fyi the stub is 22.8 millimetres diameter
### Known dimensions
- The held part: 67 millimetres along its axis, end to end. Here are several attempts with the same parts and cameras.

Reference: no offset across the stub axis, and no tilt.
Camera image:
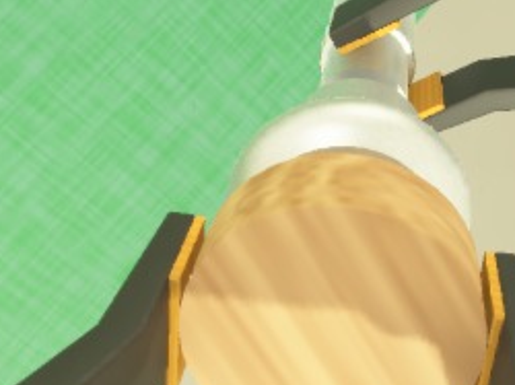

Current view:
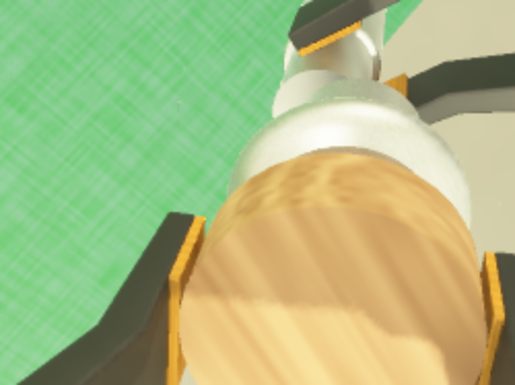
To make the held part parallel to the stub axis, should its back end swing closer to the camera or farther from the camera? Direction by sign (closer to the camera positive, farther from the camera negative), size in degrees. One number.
0

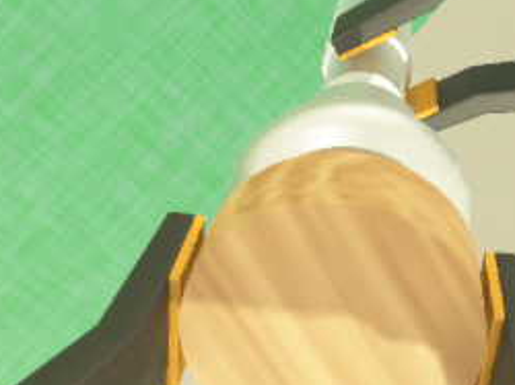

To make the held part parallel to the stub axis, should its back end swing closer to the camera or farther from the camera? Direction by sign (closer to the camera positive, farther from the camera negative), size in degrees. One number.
0

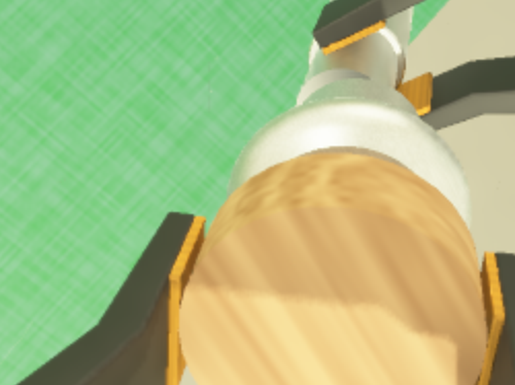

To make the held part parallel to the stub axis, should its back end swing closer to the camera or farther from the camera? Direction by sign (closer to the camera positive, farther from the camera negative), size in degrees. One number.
-1
